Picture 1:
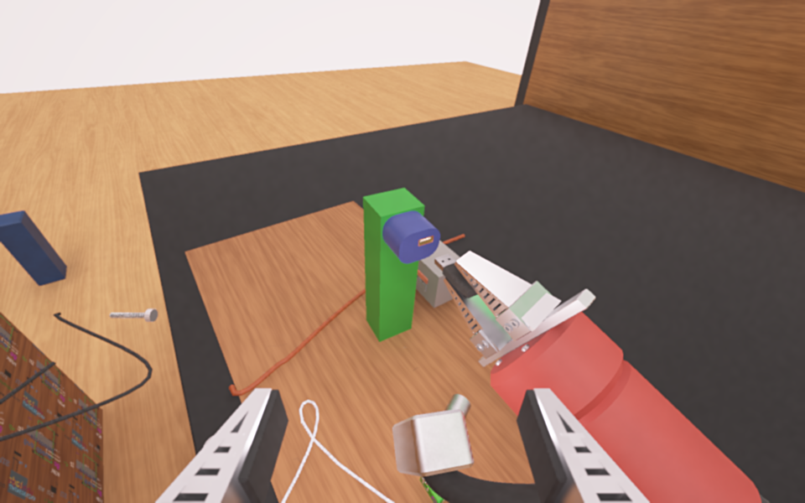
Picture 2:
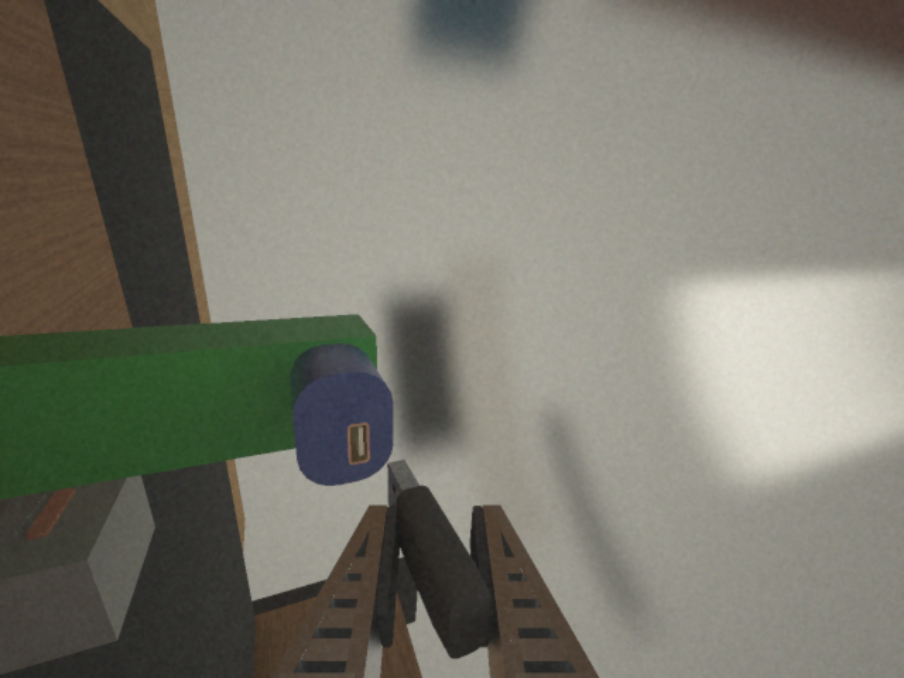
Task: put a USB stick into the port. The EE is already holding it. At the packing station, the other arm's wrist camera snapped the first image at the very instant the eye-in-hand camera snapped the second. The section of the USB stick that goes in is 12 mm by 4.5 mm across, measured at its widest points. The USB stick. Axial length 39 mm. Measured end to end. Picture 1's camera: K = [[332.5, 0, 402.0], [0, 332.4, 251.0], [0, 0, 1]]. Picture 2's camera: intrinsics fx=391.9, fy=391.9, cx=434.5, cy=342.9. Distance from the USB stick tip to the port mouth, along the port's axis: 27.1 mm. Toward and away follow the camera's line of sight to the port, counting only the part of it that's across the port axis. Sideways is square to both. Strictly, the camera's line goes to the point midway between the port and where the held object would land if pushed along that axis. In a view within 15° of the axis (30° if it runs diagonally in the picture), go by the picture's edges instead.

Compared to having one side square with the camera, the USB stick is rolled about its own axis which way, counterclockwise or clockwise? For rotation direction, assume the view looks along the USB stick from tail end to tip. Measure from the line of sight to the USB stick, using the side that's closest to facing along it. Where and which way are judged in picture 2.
clockwise
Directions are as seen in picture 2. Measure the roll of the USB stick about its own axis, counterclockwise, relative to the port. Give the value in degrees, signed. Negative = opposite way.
0
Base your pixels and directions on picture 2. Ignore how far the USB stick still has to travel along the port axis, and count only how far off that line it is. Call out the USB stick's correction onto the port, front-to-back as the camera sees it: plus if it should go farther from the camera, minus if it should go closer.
+3.3 mm
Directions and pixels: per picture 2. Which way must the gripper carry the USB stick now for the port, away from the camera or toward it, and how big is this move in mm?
Away from the camera, 3.3 mm.
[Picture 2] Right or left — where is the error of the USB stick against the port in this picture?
Right
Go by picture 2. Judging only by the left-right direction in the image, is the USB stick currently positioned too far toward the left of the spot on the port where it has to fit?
No
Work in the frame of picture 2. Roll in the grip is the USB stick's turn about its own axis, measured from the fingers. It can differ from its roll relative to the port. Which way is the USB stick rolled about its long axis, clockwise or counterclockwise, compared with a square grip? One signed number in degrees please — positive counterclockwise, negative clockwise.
-2
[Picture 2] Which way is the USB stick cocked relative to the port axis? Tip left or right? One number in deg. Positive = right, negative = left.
-2
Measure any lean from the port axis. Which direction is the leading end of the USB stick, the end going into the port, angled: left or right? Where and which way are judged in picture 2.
left
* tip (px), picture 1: (441, 258)
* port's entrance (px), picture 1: (425, 240)
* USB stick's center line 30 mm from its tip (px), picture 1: (467, 283)
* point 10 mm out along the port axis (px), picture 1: (432, 247)
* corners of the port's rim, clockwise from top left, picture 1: (419, 240), (432, 236), (432, 241), (418, 245)
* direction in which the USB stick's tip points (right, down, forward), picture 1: [-0.49, -0.54, 0.69]
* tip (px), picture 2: (396, 481)
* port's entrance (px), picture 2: (358, 443)
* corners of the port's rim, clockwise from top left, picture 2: (349, 427), (366, 424), (367, 459), (351, 462)
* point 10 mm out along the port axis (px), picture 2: (365, 462)
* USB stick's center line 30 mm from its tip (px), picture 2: (446, 580)
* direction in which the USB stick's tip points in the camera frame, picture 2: [-0.39, -0.29, 0.87]
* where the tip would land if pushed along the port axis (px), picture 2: (371, 428)
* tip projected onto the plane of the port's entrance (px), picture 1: (421, 238)
